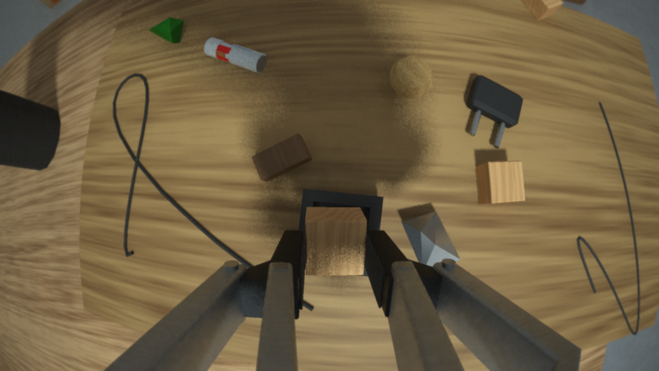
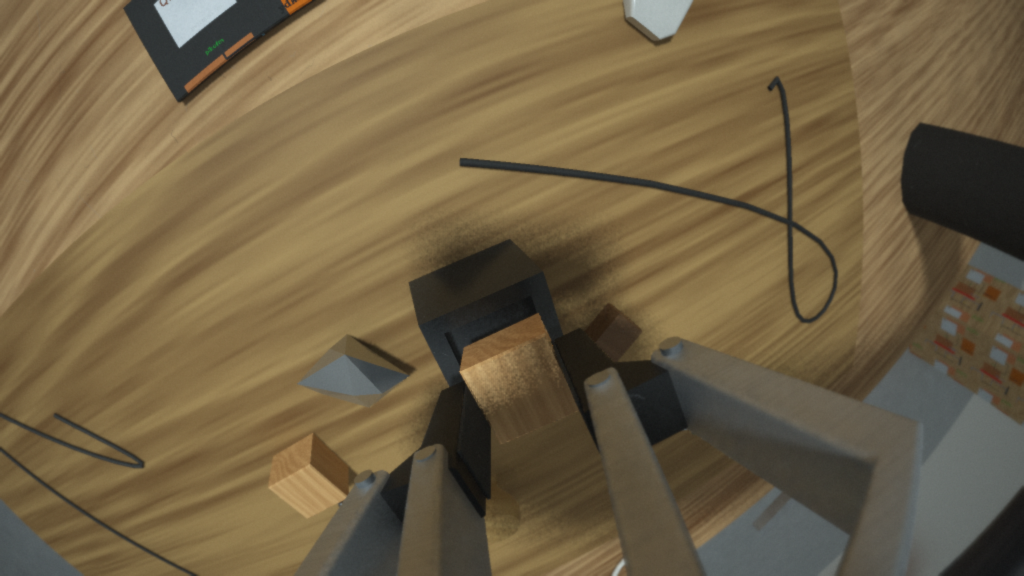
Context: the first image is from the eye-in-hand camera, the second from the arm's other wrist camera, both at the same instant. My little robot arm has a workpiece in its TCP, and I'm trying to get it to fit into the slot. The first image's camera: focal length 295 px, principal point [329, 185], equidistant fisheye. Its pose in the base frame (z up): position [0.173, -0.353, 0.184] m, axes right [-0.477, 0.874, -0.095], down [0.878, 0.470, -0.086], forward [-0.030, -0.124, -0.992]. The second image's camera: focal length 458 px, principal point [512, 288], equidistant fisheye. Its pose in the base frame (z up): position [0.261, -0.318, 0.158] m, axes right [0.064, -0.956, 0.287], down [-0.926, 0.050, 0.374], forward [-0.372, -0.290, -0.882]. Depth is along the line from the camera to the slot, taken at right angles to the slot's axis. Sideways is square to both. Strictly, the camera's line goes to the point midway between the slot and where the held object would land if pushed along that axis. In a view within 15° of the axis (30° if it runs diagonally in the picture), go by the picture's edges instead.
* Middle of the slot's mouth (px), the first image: [338, 233]
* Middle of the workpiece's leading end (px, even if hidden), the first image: [332, 231]
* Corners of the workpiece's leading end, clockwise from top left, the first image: [308, 208], [358, 208], [356, 253], [308, 254]
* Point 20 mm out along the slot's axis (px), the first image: [335, 236]
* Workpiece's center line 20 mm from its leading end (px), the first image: [335, 248]
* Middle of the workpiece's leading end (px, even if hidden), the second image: [518, 364]
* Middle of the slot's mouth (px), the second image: [502, 351]
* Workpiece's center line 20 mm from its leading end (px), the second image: [522, 391]
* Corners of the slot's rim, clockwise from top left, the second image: [444, 333], [531, 295], [555, 366], [477, 401]
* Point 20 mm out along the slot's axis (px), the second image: [521, 385]
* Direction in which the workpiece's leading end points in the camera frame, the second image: [-0.04, -0.20, 0.98]
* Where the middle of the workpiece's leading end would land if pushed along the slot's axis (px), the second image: [510, 350]
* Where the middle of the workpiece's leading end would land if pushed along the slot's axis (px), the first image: [334, 230]
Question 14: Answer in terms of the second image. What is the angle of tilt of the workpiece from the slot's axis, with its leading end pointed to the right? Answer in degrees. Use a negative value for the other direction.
+8
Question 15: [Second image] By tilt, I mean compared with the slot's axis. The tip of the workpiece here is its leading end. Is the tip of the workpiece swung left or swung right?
It's swung right.
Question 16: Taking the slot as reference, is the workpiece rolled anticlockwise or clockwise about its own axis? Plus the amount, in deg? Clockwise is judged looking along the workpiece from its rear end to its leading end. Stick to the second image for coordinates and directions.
Anticlockwise, 5°
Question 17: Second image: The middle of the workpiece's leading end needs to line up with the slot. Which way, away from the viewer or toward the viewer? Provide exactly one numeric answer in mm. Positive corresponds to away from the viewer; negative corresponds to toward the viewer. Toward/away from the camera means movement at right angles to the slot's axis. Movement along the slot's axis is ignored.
-1
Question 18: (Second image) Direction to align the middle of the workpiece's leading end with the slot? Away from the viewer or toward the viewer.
Toward
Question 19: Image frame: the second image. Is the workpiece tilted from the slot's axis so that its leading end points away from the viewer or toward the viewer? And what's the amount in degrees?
Away, 16°
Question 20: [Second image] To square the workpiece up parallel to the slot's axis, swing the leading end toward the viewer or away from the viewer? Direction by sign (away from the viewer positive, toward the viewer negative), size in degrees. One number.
-16
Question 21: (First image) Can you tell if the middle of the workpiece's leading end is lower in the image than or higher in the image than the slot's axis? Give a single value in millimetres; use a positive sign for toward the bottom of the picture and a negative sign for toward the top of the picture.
-1
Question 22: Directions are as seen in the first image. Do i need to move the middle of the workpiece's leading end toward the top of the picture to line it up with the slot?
No
